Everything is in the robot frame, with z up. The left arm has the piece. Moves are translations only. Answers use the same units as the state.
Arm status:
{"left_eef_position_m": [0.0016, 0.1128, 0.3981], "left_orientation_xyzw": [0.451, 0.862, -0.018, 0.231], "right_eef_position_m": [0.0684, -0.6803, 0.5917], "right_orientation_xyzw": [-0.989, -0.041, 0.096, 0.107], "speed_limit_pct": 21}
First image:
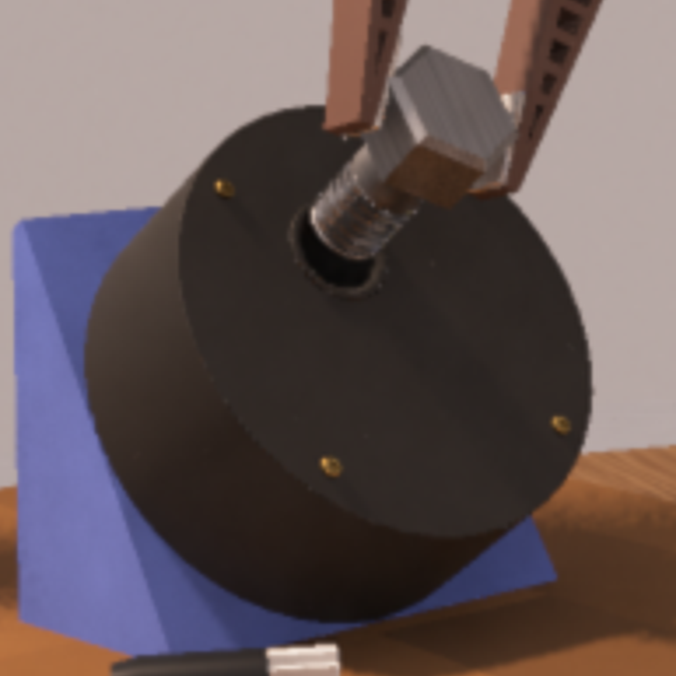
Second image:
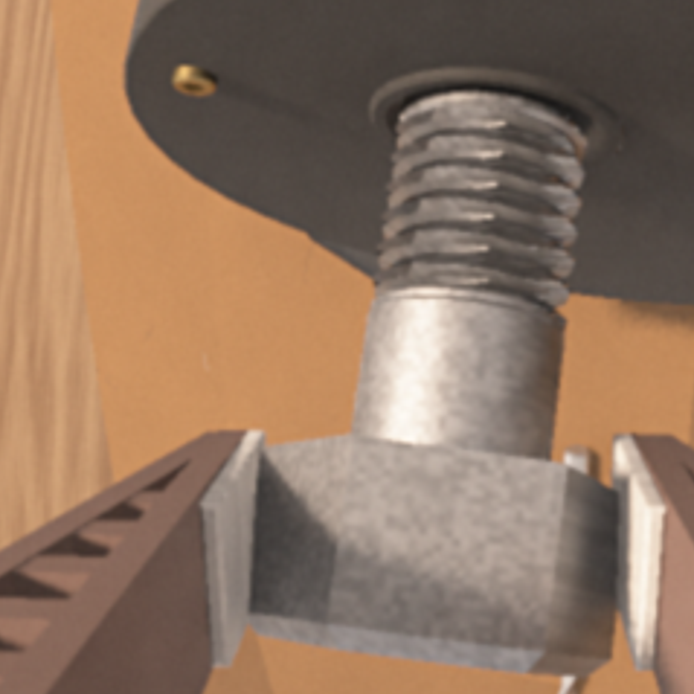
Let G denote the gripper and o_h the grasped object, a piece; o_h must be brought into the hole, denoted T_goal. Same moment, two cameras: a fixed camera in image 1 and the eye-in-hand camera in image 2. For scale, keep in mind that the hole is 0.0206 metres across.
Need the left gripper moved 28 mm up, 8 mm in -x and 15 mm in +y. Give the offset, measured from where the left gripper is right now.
[-0.0080, 0.0150, 0.0280]
